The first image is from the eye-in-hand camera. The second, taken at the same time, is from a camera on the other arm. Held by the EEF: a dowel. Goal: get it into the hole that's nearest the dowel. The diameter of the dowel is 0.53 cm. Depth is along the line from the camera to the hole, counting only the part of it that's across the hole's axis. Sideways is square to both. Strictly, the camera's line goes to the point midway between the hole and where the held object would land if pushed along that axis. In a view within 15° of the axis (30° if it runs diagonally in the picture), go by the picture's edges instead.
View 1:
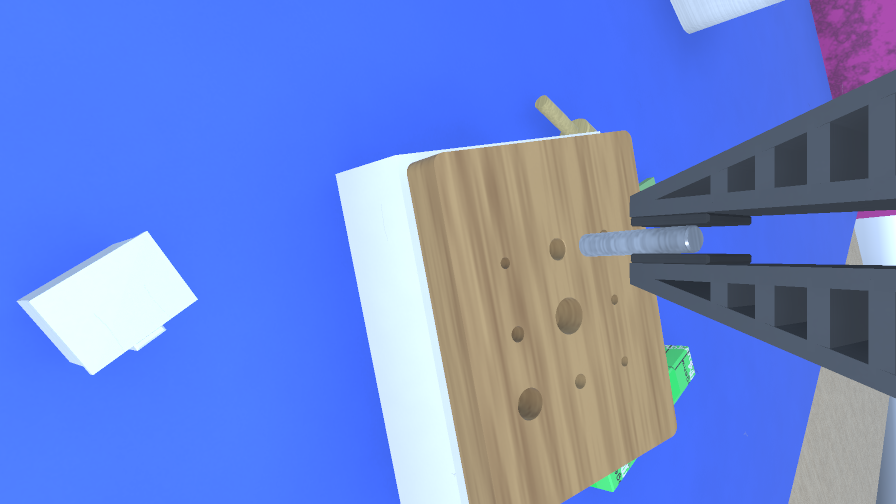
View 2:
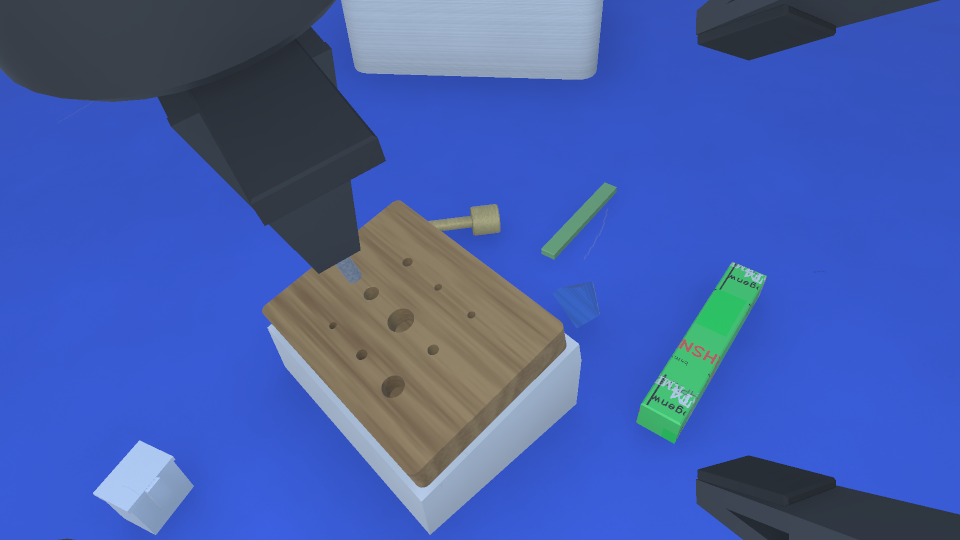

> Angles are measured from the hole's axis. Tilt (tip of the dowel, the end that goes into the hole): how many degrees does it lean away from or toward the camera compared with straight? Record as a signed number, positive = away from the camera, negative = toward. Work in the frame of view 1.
3.3°

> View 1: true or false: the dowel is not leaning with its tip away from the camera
false

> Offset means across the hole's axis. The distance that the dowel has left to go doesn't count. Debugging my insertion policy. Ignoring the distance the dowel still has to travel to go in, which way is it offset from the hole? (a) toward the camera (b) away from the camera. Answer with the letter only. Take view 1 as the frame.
a

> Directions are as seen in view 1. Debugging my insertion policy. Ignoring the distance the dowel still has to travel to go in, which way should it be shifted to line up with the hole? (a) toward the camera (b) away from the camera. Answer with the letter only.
b

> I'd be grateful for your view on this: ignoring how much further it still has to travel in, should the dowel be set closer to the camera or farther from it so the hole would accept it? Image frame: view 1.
farther
